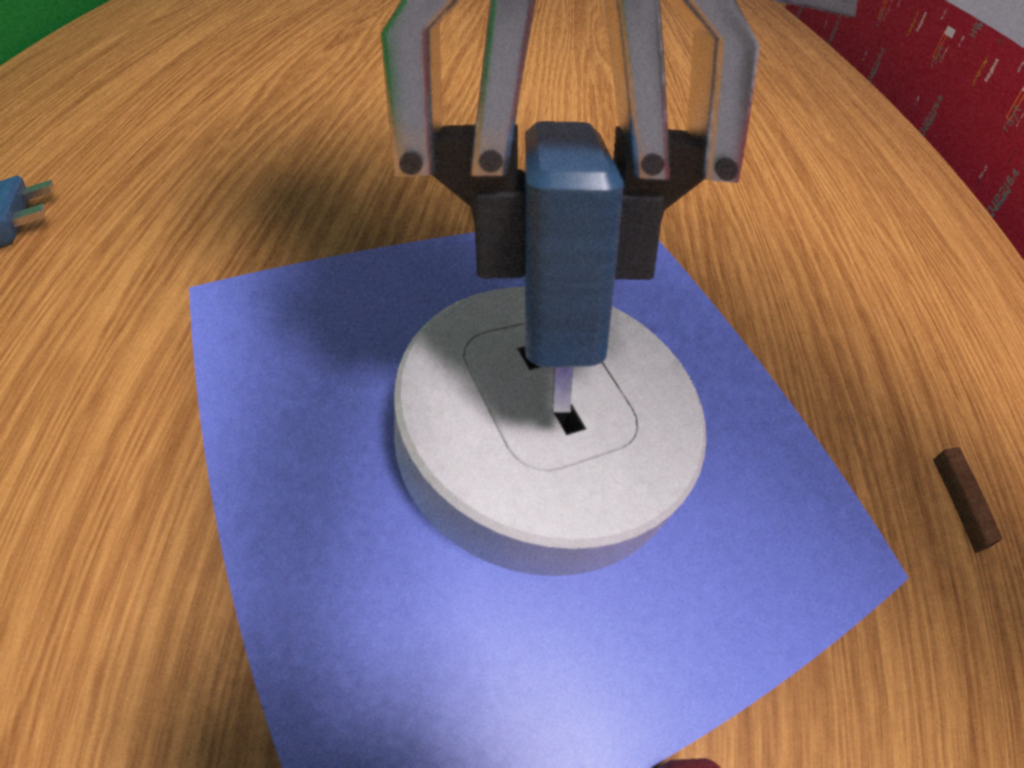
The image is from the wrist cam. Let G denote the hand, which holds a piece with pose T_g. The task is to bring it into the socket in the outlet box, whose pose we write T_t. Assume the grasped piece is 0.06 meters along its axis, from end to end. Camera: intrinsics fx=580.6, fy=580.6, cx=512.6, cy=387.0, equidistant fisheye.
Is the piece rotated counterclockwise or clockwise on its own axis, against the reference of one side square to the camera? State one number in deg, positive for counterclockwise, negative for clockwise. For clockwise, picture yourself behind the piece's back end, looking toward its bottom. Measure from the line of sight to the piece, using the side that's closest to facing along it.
5

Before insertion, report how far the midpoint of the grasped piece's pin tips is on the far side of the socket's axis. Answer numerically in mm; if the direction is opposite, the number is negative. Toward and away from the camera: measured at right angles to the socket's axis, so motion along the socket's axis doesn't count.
-1.3

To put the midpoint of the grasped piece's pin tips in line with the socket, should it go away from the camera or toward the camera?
away
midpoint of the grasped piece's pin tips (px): [558, 376]
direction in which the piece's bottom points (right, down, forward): [0.01, 0.76, 0.65]

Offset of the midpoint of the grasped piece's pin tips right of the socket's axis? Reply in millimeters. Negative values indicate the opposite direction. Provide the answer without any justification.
1.1

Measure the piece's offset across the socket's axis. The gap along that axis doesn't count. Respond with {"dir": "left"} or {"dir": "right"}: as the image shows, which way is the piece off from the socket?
{"dir": "right"}
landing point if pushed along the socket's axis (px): [553, 391]

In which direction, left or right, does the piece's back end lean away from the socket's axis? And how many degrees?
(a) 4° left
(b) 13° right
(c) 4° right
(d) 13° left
d

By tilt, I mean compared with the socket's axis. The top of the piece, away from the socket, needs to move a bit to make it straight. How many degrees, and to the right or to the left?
13° to the right
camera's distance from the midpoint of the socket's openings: 15.4 cm

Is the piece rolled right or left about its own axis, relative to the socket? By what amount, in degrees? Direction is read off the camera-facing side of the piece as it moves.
26° left

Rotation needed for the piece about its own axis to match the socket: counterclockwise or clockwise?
counterclockwise
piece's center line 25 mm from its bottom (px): [562, 291]

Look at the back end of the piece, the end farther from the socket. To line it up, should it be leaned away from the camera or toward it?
Toward it
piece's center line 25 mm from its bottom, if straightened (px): [583, 306]
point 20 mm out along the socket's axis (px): [567, 335]
